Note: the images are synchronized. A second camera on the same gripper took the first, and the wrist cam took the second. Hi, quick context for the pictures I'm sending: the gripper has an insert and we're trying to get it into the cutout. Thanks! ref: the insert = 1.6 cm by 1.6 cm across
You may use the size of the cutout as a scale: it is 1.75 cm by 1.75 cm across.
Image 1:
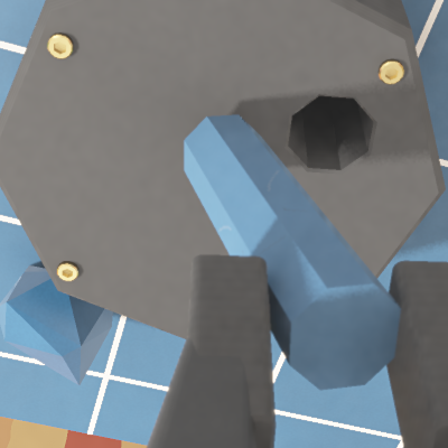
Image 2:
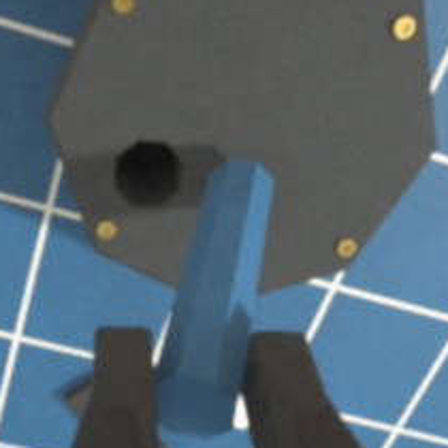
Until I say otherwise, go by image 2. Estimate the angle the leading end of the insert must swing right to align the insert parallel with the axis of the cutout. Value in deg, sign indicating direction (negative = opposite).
-16

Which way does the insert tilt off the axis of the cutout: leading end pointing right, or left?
Right

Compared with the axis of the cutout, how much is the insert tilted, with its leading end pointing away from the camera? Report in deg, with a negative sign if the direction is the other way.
-7

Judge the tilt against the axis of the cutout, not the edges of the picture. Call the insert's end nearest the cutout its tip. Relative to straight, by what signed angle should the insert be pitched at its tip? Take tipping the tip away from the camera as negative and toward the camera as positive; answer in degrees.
-7°

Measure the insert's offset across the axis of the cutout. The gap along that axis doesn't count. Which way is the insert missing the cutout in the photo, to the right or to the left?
It's missing it to the right.

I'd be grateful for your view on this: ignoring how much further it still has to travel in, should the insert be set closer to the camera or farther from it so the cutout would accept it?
closer

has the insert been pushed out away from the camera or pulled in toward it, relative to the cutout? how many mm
pushed out away from the camera, 7.1 mm
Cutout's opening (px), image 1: x=330, y=135
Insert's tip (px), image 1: x=222, y=153
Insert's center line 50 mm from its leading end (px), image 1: x=289, y=253
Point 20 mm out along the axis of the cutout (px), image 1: x=338, y=185
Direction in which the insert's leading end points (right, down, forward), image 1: [-0.23, -0.46, 0.86]
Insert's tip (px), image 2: x=240, y=188
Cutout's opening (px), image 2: x=148, y=174
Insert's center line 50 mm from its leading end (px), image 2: x=213, y=311
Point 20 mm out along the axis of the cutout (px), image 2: x=151, y=202
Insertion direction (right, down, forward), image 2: [-0.01, -0.54, 0.84]
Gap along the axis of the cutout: 8.6 mm
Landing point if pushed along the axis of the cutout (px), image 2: x=235, y=177
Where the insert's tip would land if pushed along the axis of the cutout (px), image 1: x=222, y=132

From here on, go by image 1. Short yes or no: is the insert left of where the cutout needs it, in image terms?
Yes

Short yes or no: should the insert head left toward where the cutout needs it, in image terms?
No

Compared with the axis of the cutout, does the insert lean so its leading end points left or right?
Left
